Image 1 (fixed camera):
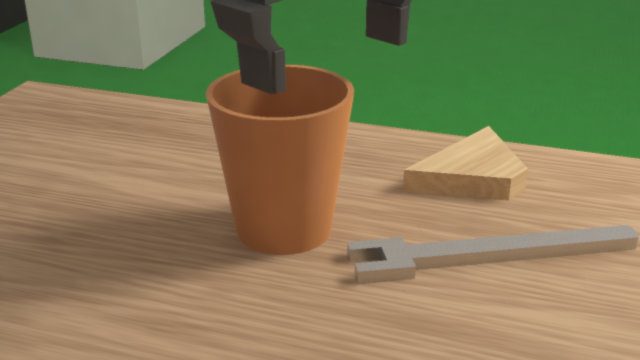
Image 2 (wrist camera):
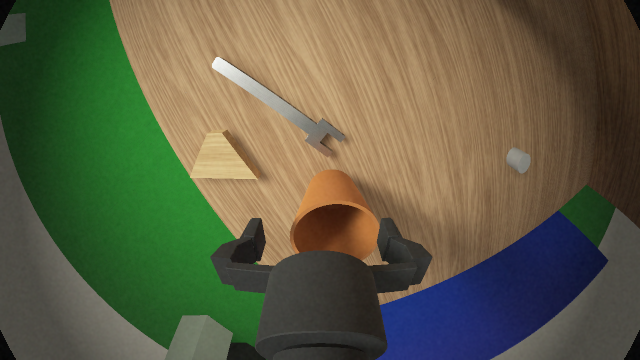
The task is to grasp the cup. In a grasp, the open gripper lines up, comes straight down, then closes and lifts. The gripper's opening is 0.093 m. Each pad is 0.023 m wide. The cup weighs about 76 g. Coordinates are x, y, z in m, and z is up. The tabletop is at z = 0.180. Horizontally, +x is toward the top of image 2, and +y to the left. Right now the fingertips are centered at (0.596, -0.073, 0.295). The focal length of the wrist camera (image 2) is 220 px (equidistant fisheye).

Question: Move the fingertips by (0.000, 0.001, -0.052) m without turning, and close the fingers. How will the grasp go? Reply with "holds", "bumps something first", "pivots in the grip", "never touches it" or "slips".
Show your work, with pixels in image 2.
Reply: Open fingertips: (274, 197) and (366, 197)
Their height above the table: 0.063 m
Way in: a finger hits the cup at (378, 226).
Answer: bumps something first

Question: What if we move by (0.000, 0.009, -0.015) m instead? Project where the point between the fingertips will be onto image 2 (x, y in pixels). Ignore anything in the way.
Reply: (310, 220)

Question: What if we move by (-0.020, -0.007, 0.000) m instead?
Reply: (329, 249)

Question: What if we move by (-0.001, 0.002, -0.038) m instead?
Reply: (319, 206)

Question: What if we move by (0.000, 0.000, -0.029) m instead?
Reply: (321, 211)

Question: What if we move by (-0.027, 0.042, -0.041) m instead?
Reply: (280, 225)

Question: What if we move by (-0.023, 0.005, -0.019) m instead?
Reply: (315, 238)

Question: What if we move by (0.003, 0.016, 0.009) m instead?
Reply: (300, 236)

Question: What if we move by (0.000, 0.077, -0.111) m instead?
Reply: (260, 173)
